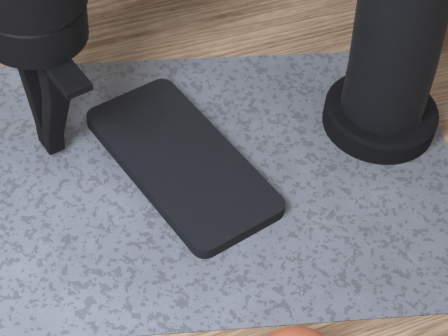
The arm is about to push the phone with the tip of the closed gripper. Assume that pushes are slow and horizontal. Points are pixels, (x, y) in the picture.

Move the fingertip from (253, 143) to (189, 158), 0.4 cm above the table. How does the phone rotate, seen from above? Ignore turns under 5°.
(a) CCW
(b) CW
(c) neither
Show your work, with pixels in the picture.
In the picture, it goes mostly left.
The center of mass is at (181, 161).
The push's line passes through the center of mass.
Pushing left, through the center of mass, slides it with almost no turn.
Answer: c
